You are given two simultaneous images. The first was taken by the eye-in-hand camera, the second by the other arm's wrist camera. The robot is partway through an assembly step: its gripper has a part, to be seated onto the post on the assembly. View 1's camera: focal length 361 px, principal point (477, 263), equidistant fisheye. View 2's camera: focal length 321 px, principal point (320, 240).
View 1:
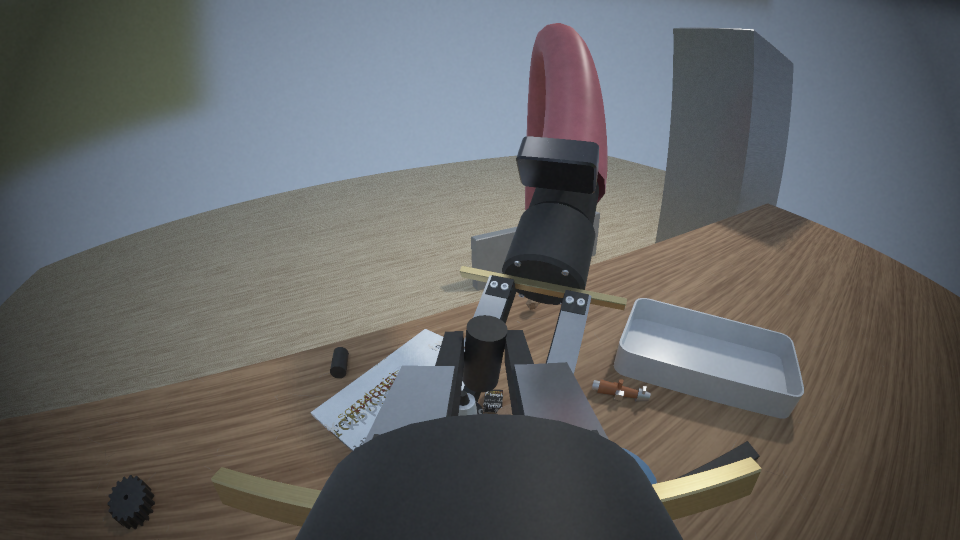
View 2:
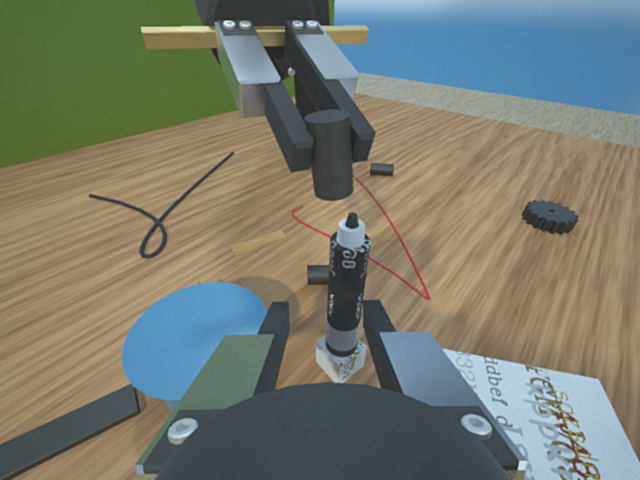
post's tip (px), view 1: (462, 393)
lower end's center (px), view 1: (480, 379)
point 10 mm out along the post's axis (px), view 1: (461, 379)
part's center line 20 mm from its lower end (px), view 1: (484, 349)
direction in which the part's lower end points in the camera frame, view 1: [-0.09, 0.87, 0.49]
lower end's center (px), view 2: (334, 191)
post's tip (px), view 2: (352, 214)
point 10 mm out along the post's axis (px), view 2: (354, 195)
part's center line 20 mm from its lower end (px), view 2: (330, 148)
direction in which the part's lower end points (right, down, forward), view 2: [0.11, 0.80, 0.59]
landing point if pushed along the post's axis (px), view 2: (332, 215)
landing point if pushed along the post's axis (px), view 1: (480, 396)
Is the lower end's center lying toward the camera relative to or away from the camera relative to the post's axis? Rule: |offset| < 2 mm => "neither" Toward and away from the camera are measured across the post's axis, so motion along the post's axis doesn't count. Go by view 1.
toward
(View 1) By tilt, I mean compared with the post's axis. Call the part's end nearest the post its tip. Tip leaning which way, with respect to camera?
Away from the camera.
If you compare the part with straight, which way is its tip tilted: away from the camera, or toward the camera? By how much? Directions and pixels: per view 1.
Away from the camera, 3.3 degrees
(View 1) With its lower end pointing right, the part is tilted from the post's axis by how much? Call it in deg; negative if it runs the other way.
-6.2
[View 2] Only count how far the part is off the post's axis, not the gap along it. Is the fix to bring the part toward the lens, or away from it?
Away from the lens, 2.1 mm.
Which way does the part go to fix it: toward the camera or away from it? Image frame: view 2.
Away from the camera, 2.1 mm.
